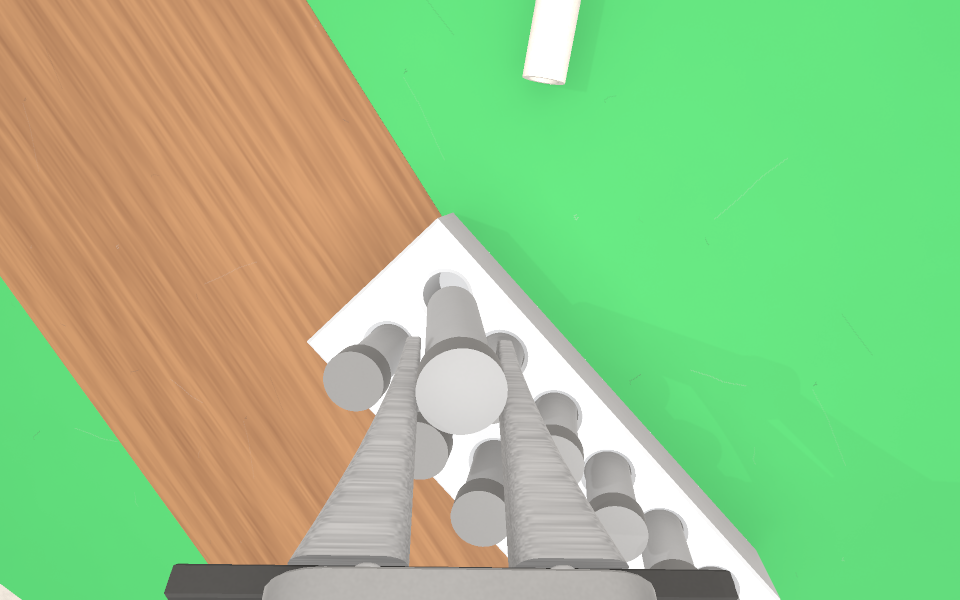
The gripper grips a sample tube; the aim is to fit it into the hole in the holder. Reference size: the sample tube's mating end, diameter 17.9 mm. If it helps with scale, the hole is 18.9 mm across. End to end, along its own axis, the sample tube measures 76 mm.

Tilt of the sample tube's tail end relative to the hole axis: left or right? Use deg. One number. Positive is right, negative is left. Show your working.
Leading end at (452, 310)
50 mm back along its center line: (457, 355)
If it were straight, that would be at (419, 350)
The difference has a component of 37.6 px right
At about 3.59 px/mm, that's 37.6 / 3.59 = 10.5 mm
Its tail end leans asin(10.5 / 50) = 12° that way, so its leading end points left
Answer: 12

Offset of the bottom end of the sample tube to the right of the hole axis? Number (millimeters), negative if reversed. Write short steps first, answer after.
Leading end at (452, 310), hole at (445, 296)
Gap along the axis ≈ 25.9 mm
Pushed straight in, it lands at (464, 295)
Its miss has a component of 18.9 px right
Scale that way ≈ 2.5 px/mm
Offset = 18.9 / 2.5 = 7.6 mm
Answer: 7.6

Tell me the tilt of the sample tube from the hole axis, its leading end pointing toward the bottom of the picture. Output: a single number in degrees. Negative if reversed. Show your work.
Leading end at (452, 310)
50 mm back along its center line: (457, 355)
If it were straight, that would be at (419, 350)
The difference has a component of 5.4 px toward the bottom of the picture
At about 3.51 px/mm, that's 5.4 / 3.51 = 1.5 mm
Its tail end leans asin(1.5 / 50) = 2° that way, so its leading end points toward the top of the picture
Answer: -2

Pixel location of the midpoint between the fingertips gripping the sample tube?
(458, 348)

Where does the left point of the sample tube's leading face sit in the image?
(429, 310)

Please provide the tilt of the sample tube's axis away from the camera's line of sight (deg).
15 deg

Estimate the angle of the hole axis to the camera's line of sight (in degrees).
16 deg
